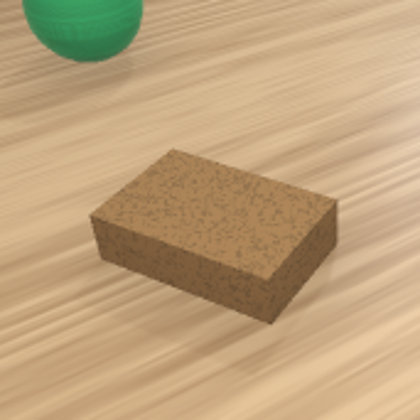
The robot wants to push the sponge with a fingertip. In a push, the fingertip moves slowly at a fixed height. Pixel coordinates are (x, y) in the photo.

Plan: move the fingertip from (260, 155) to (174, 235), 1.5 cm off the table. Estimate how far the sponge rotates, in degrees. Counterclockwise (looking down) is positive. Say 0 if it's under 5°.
42
